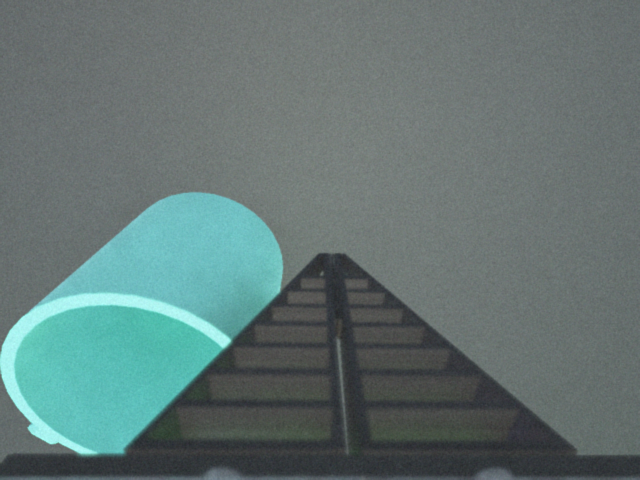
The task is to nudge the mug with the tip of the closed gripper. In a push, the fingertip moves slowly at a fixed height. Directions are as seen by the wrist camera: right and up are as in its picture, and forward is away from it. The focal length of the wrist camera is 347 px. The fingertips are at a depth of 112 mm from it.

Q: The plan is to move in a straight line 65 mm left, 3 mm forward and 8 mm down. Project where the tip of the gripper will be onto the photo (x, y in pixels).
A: (135, 285)

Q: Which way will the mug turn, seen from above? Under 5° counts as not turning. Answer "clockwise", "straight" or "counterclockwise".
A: counterclockwise

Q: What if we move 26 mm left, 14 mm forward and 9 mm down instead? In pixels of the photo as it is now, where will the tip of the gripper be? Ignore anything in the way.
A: (259, 285)

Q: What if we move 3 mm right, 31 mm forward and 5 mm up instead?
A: (337, 244)

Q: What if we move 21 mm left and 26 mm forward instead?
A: (275, 257)

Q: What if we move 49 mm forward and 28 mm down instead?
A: (328, 316)

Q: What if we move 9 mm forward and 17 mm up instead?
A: (330, 209)

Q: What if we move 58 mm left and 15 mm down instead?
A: (151, 309)
